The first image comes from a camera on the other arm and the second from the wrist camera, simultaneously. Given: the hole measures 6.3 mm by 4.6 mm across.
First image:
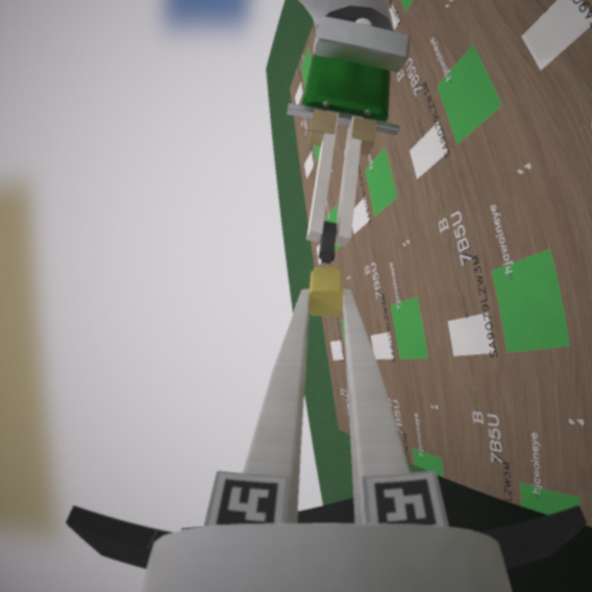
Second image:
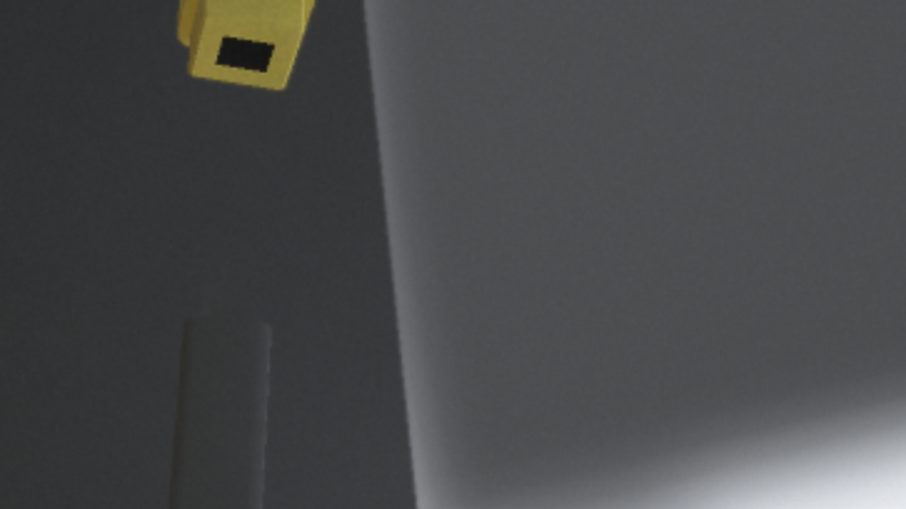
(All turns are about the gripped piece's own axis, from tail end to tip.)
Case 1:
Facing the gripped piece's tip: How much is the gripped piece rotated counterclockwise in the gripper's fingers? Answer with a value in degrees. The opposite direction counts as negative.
0
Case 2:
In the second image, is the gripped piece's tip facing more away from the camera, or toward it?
away
